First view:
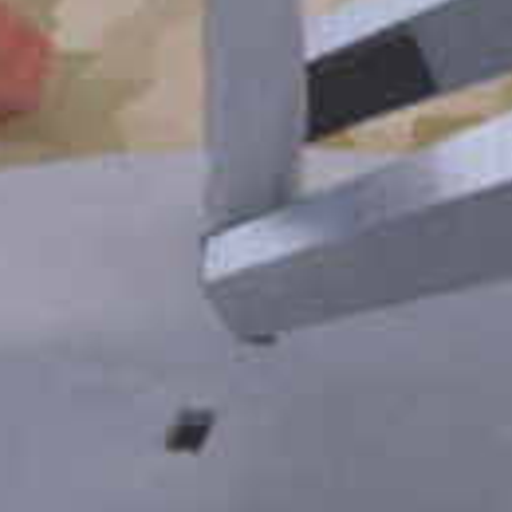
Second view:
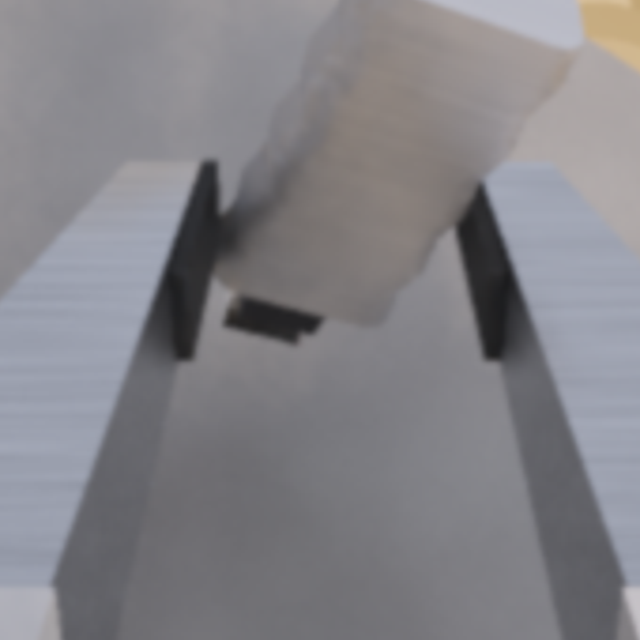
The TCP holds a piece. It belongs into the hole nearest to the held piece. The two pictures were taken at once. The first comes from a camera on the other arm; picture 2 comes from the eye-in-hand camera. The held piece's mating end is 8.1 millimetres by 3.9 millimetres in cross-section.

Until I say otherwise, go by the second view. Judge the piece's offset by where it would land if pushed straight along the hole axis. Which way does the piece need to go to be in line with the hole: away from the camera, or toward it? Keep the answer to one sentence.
It needs to go away from the camera.
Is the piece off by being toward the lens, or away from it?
Toward the lens, 9 mm.
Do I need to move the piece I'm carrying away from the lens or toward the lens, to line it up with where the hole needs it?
I need to move it away from the lens.
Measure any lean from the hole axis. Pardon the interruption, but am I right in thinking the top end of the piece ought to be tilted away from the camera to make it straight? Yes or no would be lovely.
Yes
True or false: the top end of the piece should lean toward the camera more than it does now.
False
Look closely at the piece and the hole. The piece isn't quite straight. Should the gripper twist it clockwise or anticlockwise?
clockwise
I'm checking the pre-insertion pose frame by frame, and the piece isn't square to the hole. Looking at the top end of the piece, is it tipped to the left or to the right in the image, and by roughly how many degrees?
To the right, about 13°
